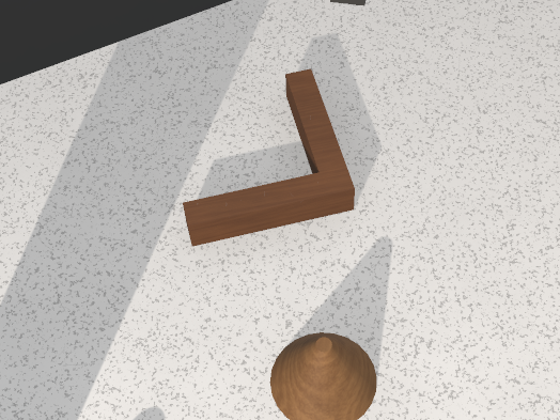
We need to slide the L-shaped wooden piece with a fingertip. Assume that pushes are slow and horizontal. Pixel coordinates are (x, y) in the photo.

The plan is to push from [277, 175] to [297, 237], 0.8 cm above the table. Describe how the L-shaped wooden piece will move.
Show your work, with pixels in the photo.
In the photo, it goes mostly down.
The center of mass is at [290, 170].
The push's line passes left of the center of mass.
Pushing down, left of the center of mass, turns it counterclockwise.
Answer: It slides, and turns counterclockwise by about 10° (seen from above).
